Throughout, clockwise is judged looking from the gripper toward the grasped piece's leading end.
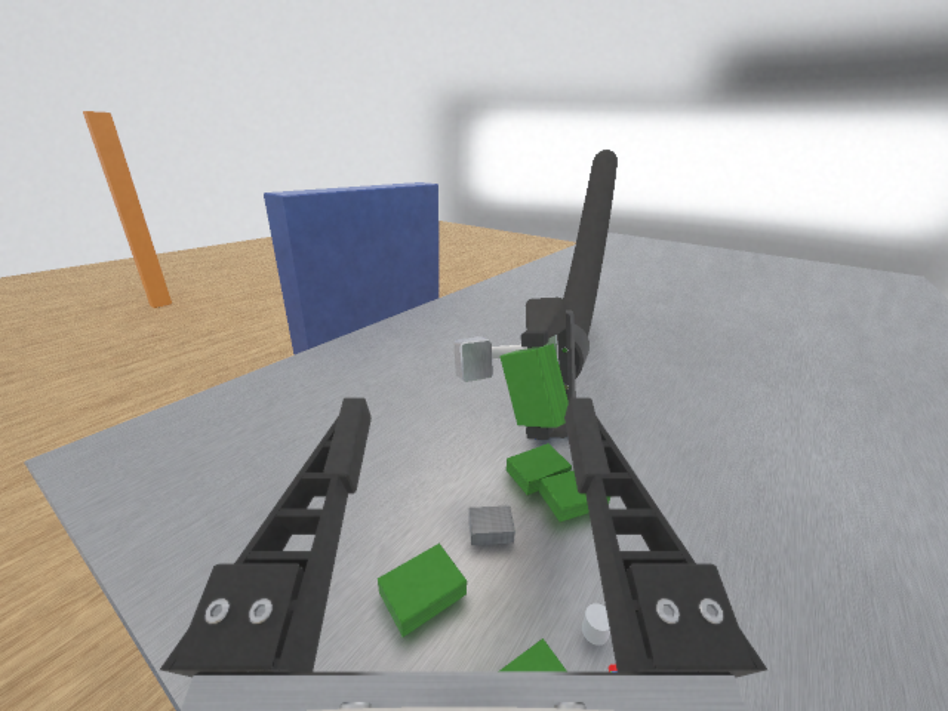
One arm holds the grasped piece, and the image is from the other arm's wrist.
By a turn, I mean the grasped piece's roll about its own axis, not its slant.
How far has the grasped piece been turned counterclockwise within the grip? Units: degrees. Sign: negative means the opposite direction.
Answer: -13

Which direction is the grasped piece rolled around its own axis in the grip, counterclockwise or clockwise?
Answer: clockwise
